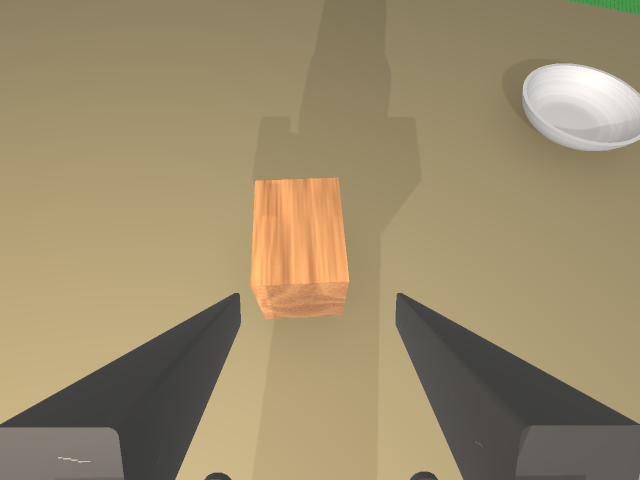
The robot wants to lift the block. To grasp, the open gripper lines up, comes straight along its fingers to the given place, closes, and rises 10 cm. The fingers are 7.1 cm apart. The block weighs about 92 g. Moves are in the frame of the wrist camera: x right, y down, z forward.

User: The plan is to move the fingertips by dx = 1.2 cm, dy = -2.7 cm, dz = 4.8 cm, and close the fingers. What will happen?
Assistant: A finger hits the block on the way in.
